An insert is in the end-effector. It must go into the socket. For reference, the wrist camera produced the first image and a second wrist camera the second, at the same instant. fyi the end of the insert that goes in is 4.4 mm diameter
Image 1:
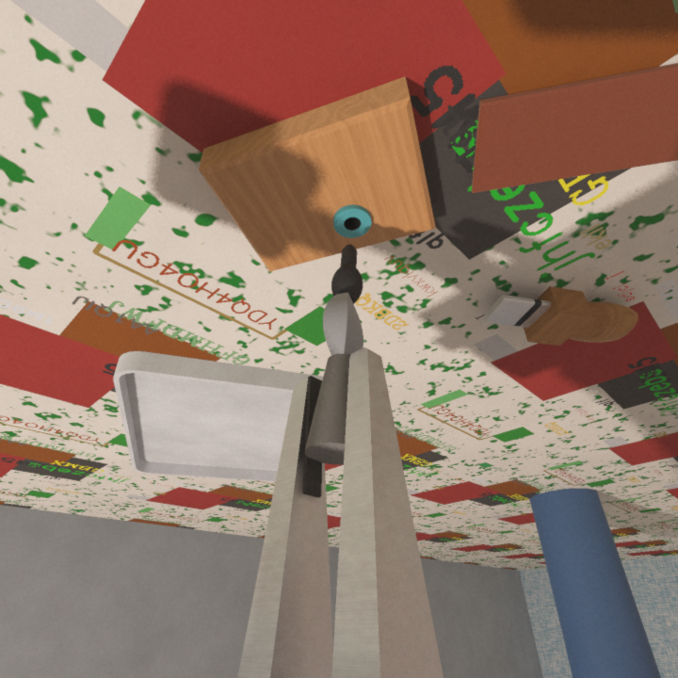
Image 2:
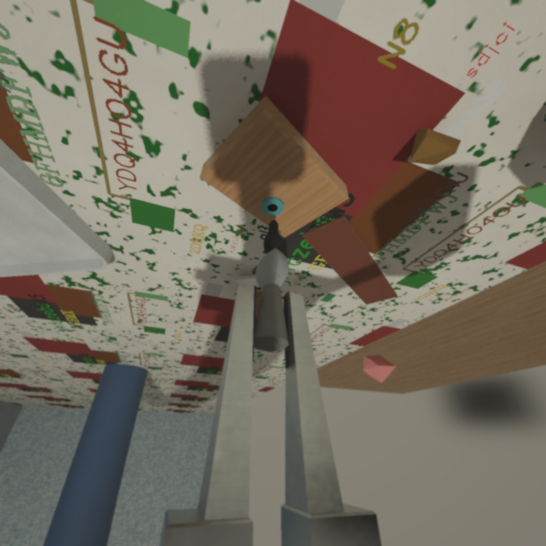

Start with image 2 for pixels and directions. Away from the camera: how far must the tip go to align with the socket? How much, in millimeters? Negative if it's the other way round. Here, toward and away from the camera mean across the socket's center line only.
1.7
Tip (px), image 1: x=349, y=247
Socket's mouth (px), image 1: x=352, y=223
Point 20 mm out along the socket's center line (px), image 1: x=355, y=273
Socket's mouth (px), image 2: x=272, y=207
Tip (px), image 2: x=273, y=222
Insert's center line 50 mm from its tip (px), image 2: x=270, y=316
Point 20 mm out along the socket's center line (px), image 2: x=272, y=238
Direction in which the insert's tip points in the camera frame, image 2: [0.02, -0.79, 0.62]
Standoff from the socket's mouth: 11.2 mm
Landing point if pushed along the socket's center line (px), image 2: x=273, y=205
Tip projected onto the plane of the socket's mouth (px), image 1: x=348, y=220
